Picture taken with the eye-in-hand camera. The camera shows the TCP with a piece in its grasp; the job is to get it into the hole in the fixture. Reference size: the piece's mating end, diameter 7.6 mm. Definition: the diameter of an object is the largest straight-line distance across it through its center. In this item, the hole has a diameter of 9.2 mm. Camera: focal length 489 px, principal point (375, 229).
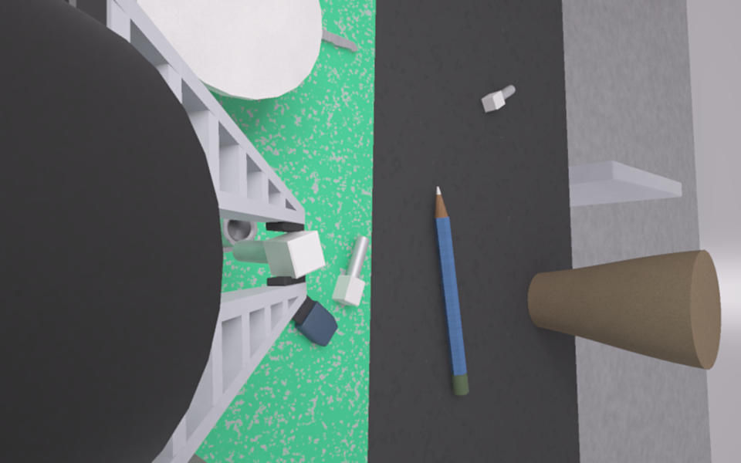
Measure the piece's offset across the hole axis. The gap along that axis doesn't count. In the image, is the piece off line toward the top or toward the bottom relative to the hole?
Toward the bottom
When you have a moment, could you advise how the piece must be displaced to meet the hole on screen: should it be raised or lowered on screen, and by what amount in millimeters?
Raised, 8.3 mm
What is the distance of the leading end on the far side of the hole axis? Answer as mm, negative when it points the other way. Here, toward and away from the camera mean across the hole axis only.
-5.0
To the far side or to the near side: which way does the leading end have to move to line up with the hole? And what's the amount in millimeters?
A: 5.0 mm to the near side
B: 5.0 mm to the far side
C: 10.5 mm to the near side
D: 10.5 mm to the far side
B
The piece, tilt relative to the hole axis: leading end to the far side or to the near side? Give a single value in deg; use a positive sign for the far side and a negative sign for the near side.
0
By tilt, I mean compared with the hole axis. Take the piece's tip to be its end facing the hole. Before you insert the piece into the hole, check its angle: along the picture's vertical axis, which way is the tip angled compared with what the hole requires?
Up
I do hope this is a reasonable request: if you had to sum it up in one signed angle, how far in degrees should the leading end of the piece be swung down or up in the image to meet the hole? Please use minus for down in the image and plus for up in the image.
-3°
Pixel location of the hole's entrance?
(241, 227)
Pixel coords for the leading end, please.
(241, 250)
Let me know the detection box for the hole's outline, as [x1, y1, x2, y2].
[229, 215, 252, 240]
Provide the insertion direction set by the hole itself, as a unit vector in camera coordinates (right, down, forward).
[-0.69, 0.05, 0.72]
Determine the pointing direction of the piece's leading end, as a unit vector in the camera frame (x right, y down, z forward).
[-0.69, 0.01, 0.72]
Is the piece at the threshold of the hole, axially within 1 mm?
no
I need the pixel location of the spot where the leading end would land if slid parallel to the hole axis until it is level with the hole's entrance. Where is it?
(230, 251)
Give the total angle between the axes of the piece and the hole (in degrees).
3°
